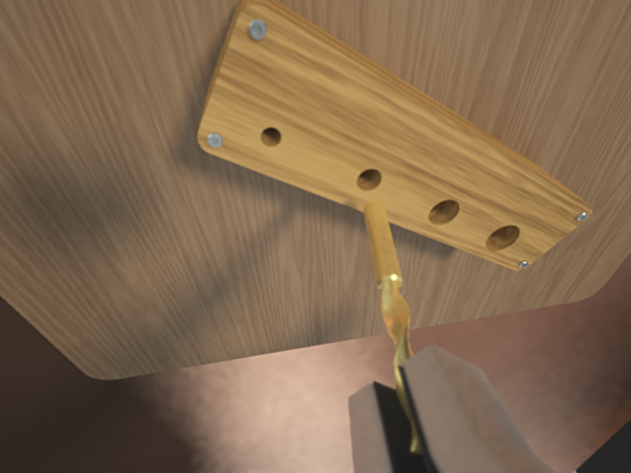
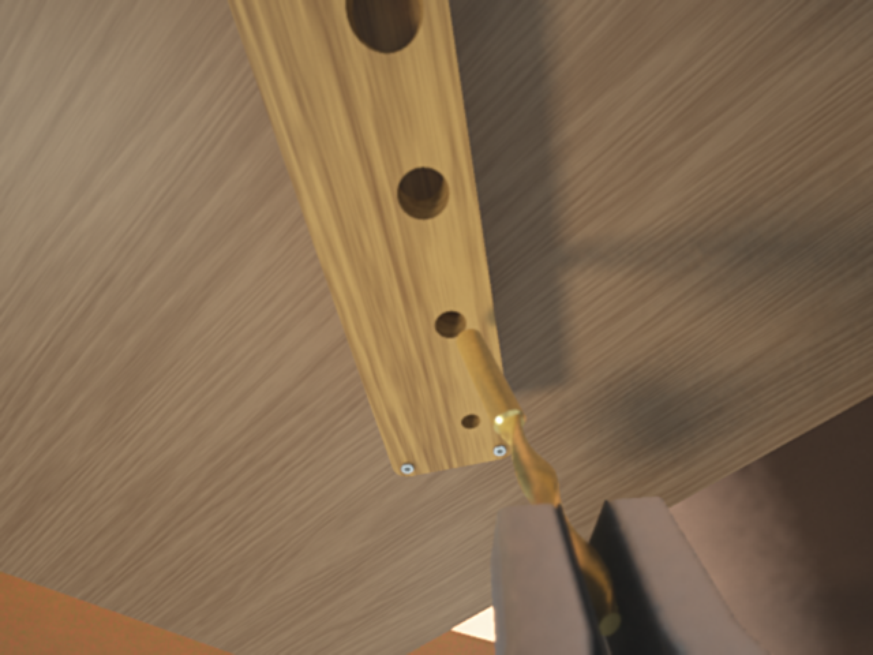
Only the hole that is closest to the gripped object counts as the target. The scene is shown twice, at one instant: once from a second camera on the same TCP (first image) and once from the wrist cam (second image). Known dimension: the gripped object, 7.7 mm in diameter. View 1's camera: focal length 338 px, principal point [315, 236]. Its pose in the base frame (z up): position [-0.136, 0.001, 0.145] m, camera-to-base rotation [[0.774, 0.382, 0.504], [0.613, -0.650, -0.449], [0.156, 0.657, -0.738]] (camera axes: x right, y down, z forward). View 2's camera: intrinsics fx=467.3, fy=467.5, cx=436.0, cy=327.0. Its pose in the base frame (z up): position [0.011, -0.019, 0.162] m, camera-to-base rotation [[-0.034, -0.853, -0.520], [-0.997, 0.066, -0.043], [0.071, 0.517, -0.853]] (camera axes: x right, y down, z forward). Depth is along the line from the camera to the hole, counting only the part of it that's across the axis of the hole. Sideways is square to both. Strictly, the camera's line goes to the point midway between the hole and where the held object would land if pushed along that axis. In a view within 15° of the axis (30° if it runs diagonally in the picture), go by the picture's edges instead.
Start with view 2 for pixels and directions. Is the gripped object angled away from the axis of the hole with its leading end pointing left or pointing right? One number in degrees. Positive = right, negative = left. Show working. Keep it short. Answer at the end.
Leading end at [468, 338]
50 mm back along its center line: [538, 481]
If it were straight, that would be at [501, 478]
The difference has a component of 36.3 px right
At about 5.15 px/mm, that's 36.3 / 5.15 = 7.0 mm
Its rear end leans asin(7.0 / 50) = 8° that way, so its leading end points left
Final answer: -8
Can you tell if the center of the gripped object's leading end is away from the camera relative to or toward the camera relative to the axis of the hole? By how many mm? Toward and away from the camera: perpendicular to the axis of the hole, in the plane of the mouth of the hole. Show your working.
View 2: leading end at [468, 338], hole at [450, 324]
View 1: leading end at [373, 206], hole at [369, 180]
Let g be the gap along the axis, d the offset away from view 2's camera, and s the offset to the right in view 2
s ≈ 4.2 mm
In view 2 it looks 4.8 mm out along the axis: 0.52 g + 0.85 d - 0.02 s = 4.8
In view 1 it looks 9.3 mm out along the axis: 0.6 g - 0.67 d + 0.44 s = 9.3
Solving: g = 11.2 mm, d = -1.1 mm
Final answer: Toward, 1.1 mm
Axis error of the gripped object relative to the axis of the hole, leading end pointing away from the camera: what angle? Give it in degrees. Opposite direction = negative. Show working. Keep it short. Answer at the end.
If it were straight, the gripped object would be seen about 34° from end-on
It's seen about 39° from end-on
Its rear end leans 39 - 34 = 5° away from the camera, so its leading end points toward the camera
Final answer: -5
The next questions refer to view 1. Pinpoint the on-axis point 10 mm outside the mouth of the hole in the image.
[376, 195]
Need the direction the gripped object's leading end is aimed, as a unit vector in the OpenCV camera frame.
[-0.02, -0.73, 0.69]
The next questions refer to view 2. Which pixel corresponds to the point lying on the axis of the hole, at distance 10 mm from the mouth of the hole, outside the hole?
[454, 342]
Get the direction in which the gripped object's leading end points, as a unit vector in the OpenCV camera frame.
[-0.22, -0.54, 0.81]
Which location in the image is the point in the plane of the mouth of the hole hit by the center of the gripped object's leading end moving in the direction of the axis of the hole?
[463, 318]
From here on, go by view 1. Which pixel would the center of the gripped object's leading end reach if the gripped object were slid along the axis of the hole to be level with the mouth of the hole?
[365, 189]
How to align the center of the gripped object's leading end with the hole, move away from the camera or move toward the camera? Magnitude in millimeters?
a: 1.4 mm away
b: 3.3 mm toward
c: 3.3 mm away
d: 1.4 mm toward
b
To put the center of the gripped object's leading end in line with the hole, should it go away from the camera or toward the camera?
Toward
